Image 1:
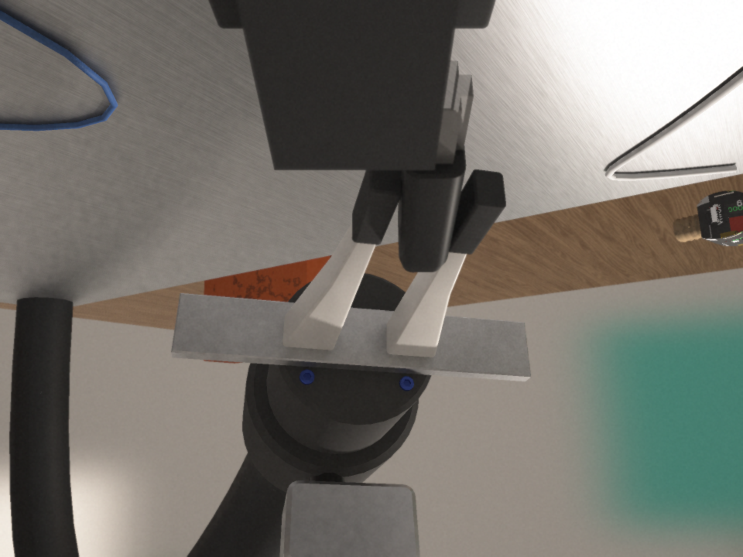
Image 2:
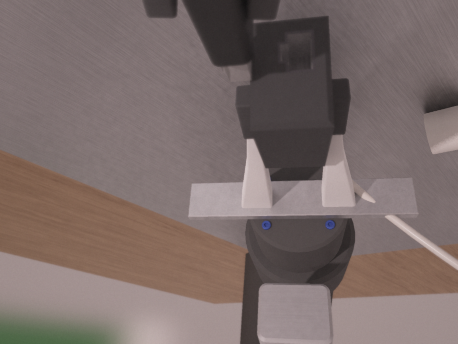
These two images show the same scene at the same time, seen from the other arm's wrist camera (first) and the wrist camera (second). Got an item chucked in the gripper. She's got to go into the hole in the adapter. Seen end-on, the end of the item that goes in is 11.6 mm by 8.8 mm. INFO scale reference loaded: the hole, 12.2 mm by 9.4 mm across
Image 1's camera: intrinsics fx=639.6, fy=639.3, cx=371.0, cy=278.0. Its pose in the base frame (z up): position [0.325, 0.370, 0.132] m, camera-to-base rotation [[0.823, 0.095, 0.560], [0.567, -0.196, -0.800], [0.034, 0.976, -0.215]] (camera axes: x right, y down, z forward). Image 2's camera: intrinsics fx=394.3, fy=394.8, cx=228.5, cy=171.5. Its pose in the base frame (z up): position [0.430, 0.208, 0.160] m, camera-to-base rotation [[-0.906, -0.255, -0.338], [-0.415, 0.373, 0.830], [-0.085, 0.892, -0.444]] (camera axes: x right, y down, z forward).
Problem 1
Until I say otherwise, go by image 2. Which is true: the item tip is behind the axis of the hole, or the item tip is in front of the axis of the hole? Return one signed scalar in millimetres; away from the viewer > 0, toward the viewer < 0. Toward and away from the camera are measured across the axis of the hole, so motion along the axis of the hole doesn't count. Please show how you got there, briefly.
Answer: Image 2: tip at (240, 64), hole at (299, 51)
Image 1: tip at (441, 84), hole at (338, 63)
Let g be the gap along the axis, d the offset away from image 2's camera, and s the offset to the right in image 2
s ≈ -18.2 mm
In image 2 it looks -2.5 mm out along the axis: 0.48 g + 0.87 d + 0.13 s = -2.5
In image 1 it looks 4.3 mm out along the axis: 0.72 g - 0.68 d - 0.14 s = 4.3
Solving: g = 1.5 mm, d = -1.0 mm
Answer: -1.0

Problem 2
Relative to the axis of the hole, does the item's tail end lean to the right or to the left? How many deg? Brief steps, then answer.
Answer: Tip at (240, 64)
30 mm back along its center line: (220, 3)
If it were straight, that would be at (221, 3)
The difference has a component of 0.8 px to the left
At about 4.26 px/mm, that's 0.8 / 4.26 = 0.2 mm
Its tail end leans asin(0.2 / 30) = 0° that way
Answer: 0°

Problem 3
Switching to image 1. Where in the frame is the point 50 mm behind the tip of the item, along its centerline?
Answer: (422, 233)

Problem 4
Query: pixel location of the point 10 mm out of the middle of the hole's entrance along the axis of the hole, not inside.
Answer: (340, 103)

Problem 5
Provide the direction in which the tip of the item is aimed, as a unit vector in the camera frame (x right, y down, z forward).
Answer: [-0.01, -0.46, -0.89]

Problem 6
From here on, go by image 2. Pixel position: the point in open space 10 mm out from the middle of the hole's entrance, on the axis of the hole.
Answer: (299, 33)

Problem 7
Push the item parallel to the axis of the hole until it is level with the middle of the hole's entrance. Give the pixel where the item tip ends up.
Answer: (241, 66)

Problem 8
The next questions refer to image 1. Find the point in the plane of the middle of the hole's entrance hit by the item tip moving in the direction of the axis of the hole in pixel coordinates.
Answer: (442, 78)

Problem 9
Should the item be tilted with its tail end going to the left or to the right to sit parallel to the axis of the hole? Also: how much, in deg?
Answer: 0°

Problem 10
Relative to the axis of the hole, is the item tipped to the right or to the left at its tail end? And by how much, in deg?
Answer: 0°
